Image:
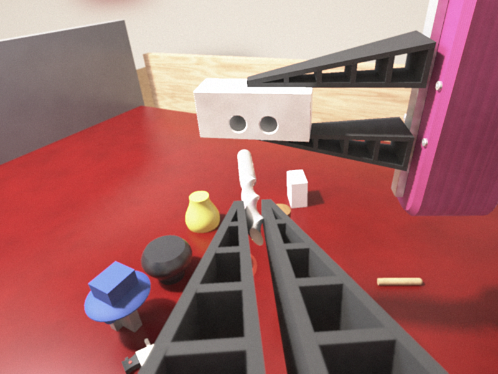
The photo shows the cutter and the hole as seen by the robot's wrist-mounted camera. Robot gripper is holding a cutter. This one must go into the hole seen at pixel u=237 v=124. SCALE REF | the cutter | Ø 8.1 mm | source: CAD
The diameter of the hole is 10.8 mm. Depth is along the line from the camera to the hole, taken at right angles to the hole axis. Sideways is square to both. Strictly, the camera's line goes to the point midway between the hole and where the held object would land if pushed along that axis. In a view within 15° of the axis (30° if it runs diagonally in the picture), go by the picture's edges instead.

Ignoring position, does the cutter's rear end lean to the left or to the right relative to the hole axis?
Right

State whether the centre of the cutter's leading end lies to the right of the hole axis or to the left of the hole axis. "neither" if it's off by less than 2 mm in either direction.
Right

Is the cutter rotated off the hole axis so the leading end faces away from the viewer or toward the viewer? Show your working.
Leading end at (244, 155)
50 mm back along its center line: (249, 188)
If it were straight, that would be at (222, 206)
The difference has a component of 24.2 px toward the viewer
At about 1.63 px/mm, that's 24.2 / 1.63 = 14.8 mm
Its rear end leans asin(14.8 / 50) = 17° that way, so its leading end points away from the viewer
Answer: Away

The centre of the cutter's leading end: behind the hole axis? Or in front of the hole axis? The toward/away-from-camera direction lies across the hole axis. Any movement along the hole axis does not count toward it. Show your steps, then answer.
Leading end at (244, 155), hole at (237, 124)
Gap along the axis ≈ 12.3 mm
Pushed straight in, it lands at (248, 146)
Its miss has a component of 14.7 px away from the viewer
Scale that way ≈ 1.41 px/mm
Offset = 14.7 / 1.41 = 10.4 mm
Answer: Behind

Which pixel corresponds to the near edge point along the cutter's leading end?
(246, 150)

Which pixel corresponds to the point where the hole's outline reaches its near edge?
(240, 116)

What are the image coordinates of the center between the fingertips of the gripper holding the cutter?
(252, 209)

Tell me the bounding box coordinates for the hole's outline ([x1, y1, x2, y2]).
[229, 115, 246, 132]

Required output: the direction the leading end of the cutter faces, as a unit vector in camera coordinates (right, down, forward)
[-0.07, -0.38, 0.92]

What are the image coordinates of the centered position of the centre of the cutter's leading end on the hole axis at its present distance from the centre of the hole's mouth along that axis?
(232, 132)
